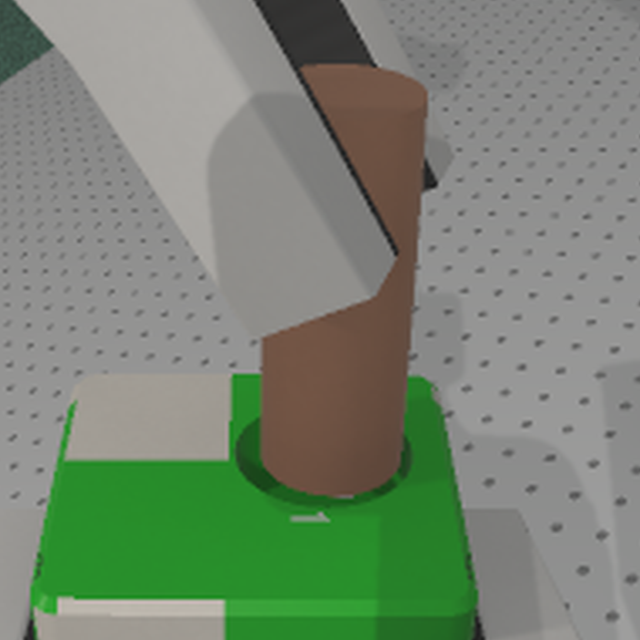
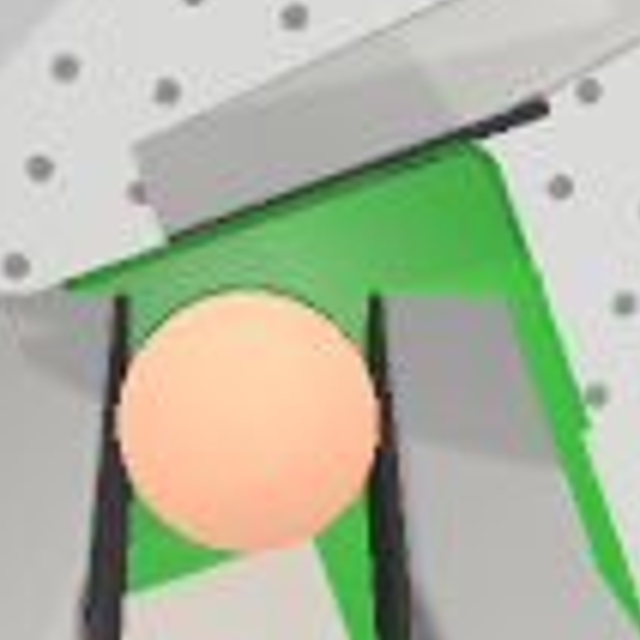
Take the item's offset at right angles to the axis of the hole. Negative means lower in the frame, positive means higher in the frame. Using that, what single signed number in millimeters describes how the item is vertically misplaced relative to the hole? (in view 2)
+0.7 mm

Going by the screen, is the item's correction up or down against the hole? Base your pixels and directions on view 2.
The correction is down on the screen.

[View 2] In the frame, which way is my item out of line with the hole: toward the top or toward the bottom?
top
